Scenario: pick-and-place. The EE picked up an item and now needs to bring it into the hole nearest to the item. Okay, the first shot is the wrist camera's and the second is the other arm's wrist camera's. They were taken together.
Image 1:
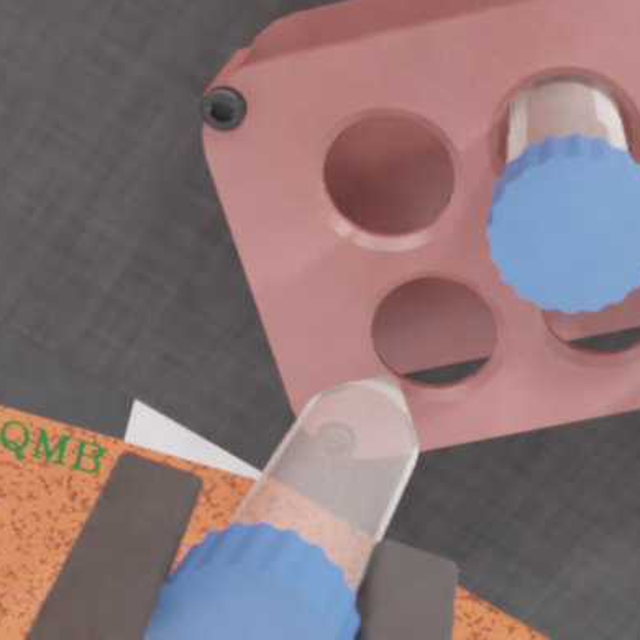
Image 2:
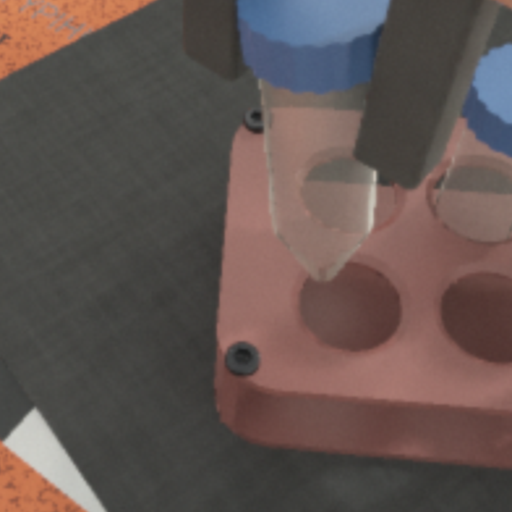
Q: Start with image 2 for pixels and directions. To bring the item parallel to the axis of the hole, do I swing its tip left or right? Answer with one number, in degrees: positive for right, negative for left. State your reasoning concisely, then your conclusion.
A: Tip at [322, 272]
50 mm back along its center line: [319, 66]
If it were straight, that would be at [366, 91]
The difference has a component of 52.5 px left
At about 6.85 px/mm, that's 52.5 / 6.85 = 7.7 mm
Its tail end leans asin(7.7 / 50) = 9° that way, so its tip points right
So: -9

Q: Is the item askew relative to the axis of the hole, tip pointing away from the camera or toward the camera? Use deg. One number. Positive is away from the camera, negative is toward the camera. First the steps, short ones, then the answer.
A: Tip at [322, 272]
50 mm back along its center line: [319, 66]
If it were straight, that would be at [366, 91]
The difference has a component of 17.4 px away from the camera
At about 5.01 px/mm, that's 17.4 / 5.01 = 3.5 mm
Its tail end leans asin(3.5 / 50) = 4° that way, so its tip points toward the camera
So: -4

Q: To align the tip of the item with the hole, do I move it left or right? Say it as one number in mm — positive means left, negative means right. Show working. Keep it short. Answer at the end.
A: Tip at [322, 272], hole at [351, 301]
Gap along the axis ≈ 11.7 mm
Pushed straight in, it lands at [315, 303]
Its miss has a component of 33.9 px left
Scale that way ≈ 4.99 px/mm
Offset = 33.9 / 4.99 = 6.8 mm
So: -6.8

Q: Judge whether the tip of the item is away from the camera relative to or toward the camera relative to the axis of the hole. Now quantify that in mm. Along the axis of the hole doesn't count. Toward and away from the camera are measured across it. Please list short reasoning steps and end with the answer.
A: Image 2: tip at [322, 272], hole at [351, 301]
Image 1: tip at [386, 388], hole at [433, 337]
Let g be the gap along the axis, d the offset away from image 2's camera, and s the offset to the right in image 2
s ≈ -6.8 mm
In image 2 it looks 3.7 mm out along the axis: 0.52 g + 0.85 d + 0.03 s = 3.7
In image 1 it looks 8.8 mm out along the axis: 0.49 g - 0.86 d - 0.13 s = 8.8
Solving: g = 11.7 mm, d = -2.6 mm
So: toward, 2.6 mm
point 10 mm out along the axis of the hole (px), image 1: [429, 369]
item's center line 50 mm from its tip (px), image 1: [279, 582]
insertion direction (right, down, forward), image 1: [0.02, -0.35, 0.94]
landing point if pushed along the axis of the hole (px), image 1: [393, 351]
